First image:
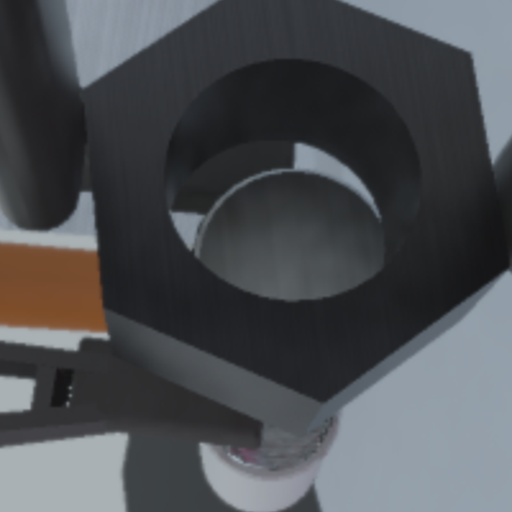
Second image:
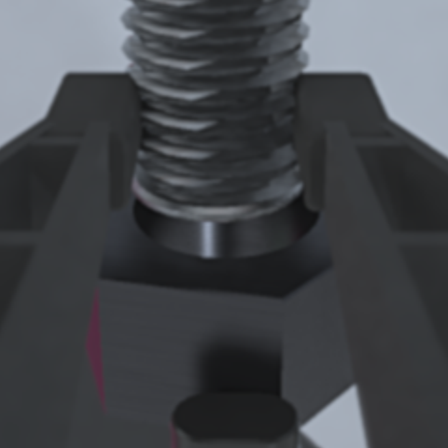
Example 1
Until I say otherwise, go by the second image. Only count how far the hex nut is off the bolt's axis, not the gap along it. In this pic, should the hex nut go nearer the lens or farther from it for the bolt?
Farther
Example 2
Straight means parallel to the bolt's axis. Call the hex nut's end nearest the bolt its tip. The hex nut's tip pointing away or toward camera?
toward
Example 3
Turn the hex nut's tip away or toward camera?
away
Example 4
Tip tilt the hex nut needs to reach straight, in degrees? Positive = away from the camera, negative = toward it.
+2.7°
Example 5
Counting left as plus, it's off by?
-1.2 mm
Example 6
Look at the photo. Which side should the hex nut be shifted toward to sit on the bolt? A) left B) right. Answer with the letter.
A
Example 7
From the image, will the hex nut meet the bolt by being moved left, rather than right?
Yes
